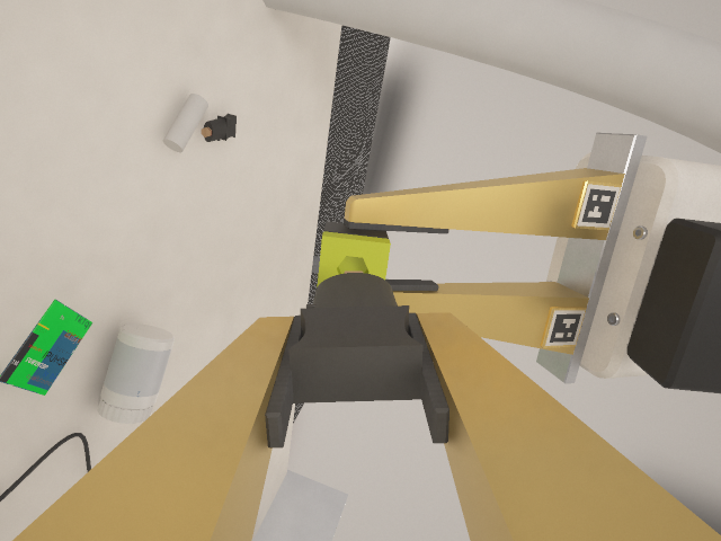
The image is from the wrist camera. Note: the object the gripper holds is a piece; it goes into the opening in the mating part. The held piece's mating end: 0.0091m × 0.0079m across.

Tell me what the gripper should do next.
Roll the piece 8° clockwise, as seen from its tail end. Then push it straight in.
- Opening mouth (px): (352, 270)
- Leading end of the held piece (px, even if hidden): (353, 284)
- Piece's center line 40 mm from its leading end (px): (356, 354)
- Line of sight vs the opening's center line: 17°
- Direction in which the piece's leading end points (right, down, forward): [-0.02, -0.29, 0.96]
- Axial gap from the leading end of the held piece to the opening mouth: 13.0 mm
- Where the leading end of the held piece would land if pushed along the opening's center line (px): (353, 270)
